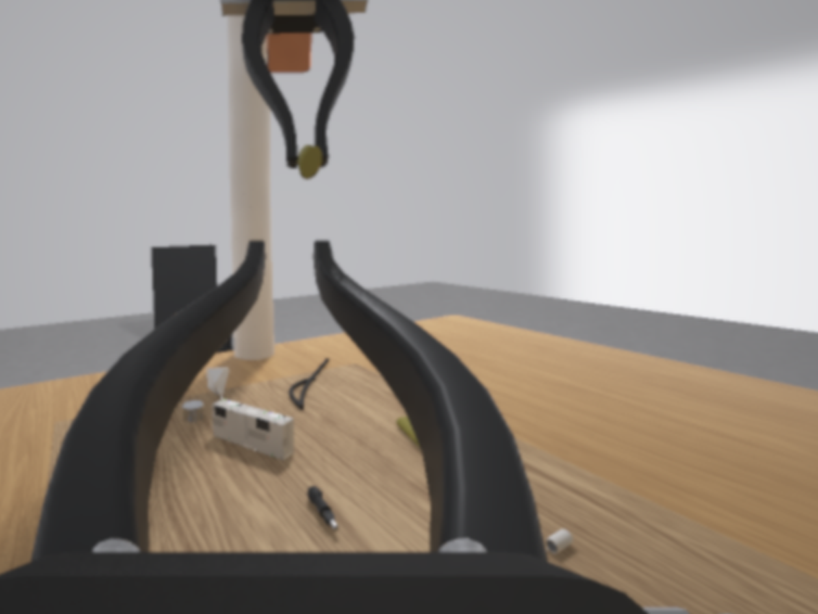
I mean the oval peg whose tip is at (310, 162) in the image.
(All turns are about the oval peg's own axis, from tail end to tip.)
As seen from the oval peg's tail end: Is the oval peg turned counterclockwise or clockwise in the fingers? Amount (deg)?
20° counterclockwise
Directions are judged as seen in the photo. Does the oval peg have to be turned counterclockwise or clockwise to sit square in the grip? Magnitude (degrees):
20° counterclockwise
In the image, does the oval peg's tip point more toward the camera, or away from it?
Toward
